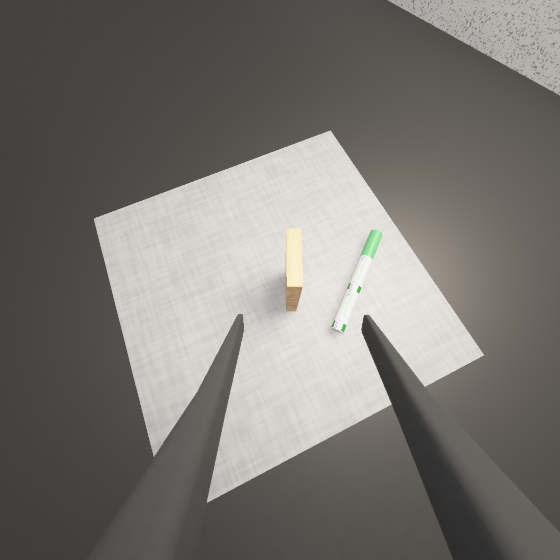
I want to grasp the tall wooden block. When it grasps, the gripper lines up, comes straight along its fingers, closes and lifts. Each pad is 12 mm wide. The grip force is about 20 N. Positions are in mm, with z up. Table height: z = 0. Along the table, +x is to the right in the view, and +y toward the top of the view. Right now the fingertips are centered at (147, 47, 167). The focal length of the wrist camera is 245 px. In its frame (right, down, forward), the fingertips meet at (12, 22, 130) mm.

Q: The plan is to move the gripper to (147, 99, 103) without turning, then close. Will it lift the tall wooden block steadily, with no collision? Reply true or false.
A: true

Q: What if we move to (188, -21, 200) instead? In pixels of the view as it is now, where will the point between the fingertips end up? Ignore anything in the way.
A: (443, 522)

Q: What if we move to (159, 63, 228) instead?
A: (353, 244)
